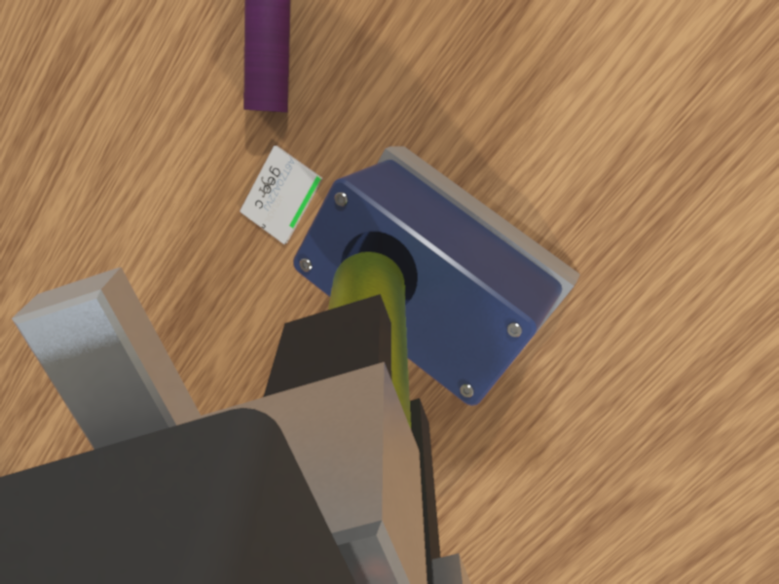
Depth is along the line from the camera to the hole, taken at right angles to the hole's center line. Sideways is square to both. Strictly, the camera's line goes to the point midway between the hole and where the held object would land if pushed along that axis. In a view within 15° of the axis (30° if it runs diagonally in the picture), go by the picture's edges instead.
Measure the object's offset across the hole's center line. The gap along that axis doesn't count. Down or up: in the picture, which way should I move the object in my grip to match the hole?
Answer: up

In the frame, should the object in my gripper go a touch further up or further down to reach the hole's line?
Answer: up

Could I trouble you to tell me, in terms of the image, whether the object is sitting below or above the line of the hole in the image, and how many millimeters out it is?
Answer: Below, 1.5 mm

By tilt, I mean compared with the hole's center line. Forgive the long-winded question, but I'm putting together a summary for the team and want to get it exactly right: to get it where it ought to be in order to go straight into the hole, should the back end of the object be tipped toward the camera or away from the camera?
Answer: Away

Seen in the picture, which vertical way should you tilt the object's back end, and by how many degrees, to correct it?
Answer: Up, 18°
